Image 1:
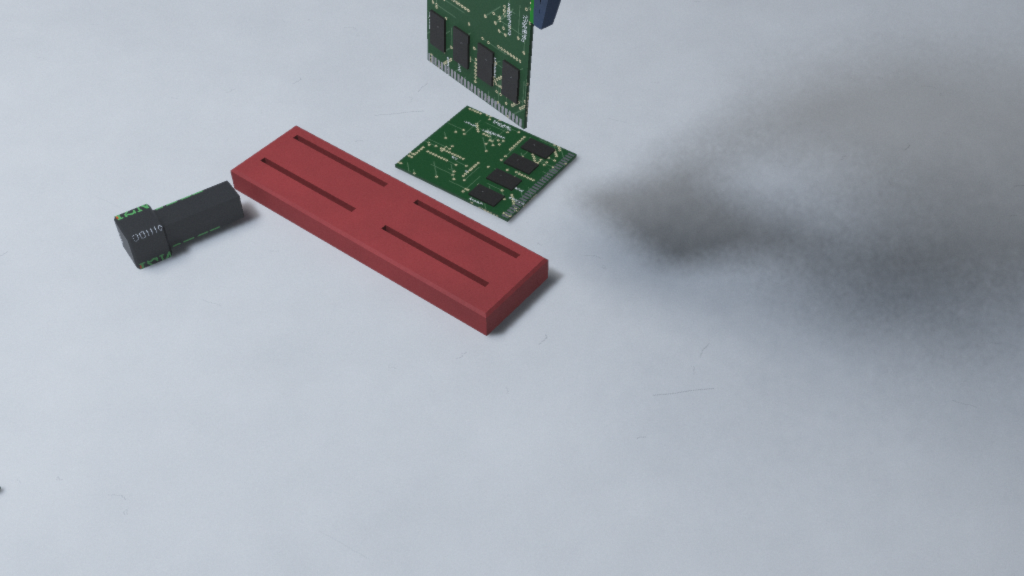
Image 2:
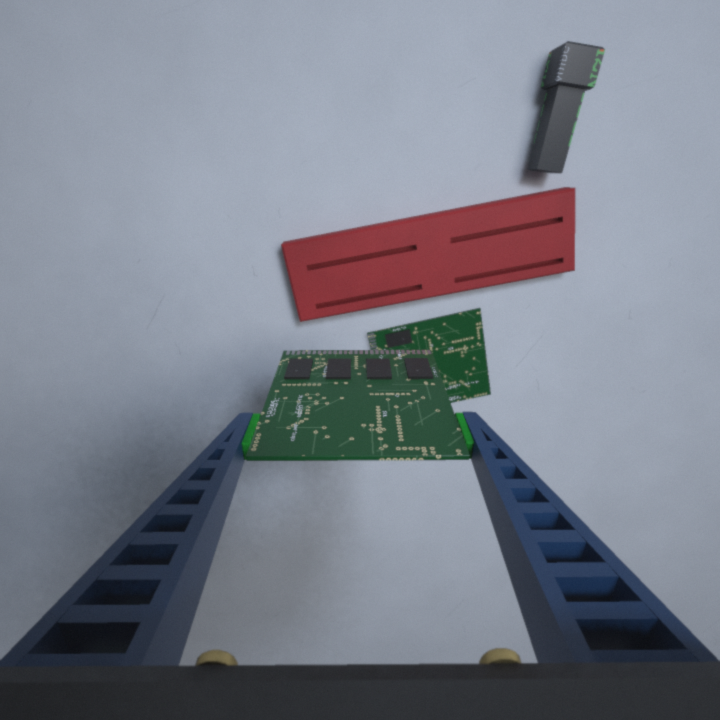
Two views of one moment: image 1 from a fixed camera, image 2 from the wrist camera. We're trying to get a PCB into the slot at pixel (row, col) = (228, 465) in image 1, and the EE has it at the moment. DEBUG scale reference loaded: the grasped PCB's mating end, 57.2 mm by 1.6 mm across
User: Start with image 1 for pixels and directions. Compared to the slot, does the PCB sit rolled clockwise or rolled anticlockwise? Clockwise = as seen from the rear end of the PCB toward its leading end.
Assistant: clockwise

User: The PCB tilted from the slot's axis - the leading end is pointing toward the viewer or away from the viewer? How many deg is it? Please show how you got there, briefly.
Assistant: If it were straight, the PCB would be seen about 54° from end-on
It's seen about 54° from end-on
Its rear end leans 54 - 54 = 0°
=> 0°

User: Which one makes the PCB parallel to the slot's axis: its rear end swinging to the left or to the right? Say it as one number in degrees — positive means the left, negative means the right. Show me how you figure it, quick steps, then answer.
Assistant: Leading end at (475, 93)
30 mm back along its center line: (477, 26)
If it were straight, that would be at (473, 26)
The difference has a component of 4.0 px to the right
At about 2.71 px/mm, that's 4.0 / 2.71 = 1.5 mm
Its rear end leans asin(1.5 / 30) = 3° that way, so its leading end points to the left
=> +3

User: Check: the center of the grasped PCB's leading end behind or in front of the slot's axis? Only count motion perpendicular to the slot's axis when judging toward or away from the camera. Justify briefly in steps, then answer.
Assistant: Image 1: leading end at (475, 93), slot at (465, 228)
Image 2: leading end at (357, 351), slot at (368, 296)
Let g be the gap along the axis, d the offset away from image 1's camera, and s the offset to the right in image 1
s ≈ 6.4 mm
In image 1 it looks 52.1 mm out along the axis: 0.73 g + 0.68 d - 0.01 s = 52.1
In image 2 it looks -8.5 mm across the axis (right is positive): 0.64 d - 0.77 s = -8.5
Solving: g = 76.7 mm, d = -5.6 mm
=> in front
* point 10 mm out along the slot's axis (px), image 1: (464, 211)
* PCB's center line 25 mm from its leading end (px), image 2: (357, 381)
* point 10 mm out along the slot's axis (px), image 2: (369, 301)
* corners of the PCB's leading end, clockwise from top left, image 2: (286, 350), (429, 349), (428, 353), (286, 353)
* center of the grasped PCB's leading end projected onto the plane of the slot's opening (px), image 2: (353, 299)
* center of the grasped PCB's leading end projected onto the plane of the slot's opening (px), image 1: (480, 236)
